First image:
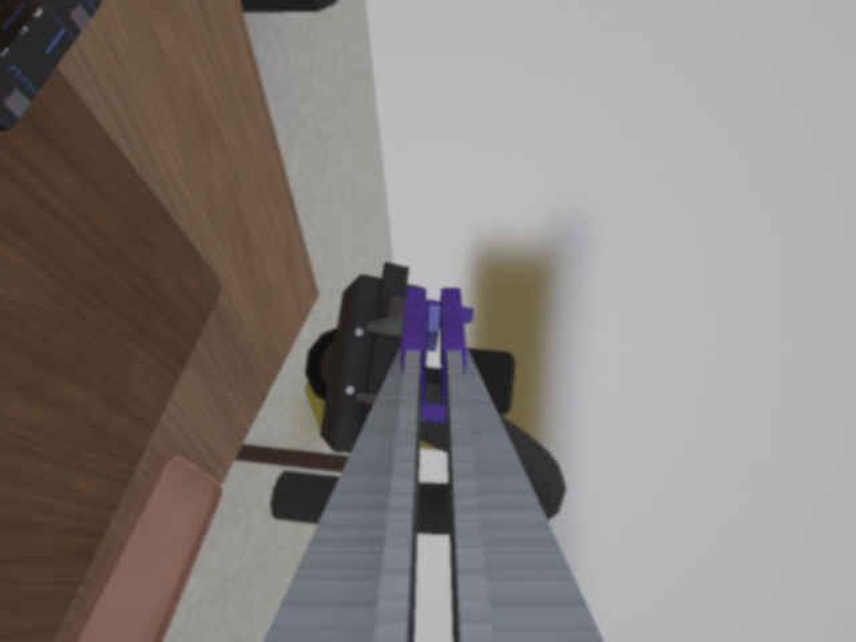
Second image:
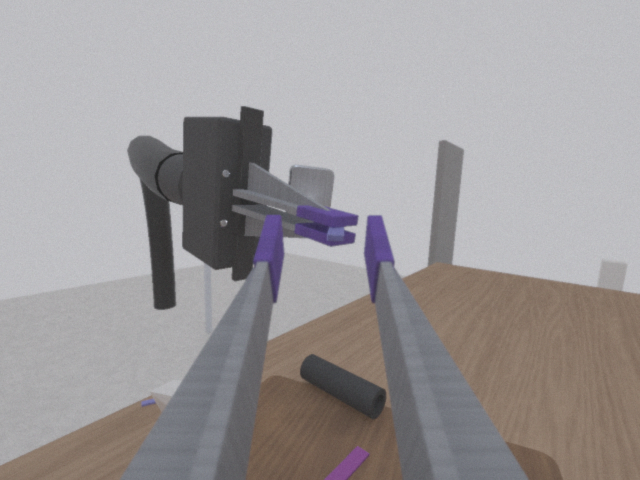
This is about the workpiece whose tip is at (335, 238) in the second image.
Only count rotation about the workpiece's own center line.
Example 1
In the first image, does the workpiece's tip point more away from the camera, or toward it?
Away
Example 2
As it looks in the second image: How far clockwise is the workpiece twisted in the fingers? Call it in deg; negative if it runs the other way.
-5.6
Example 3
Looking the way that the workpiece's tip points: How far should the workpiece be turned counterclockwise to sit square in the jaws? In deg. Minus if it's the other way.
5.6
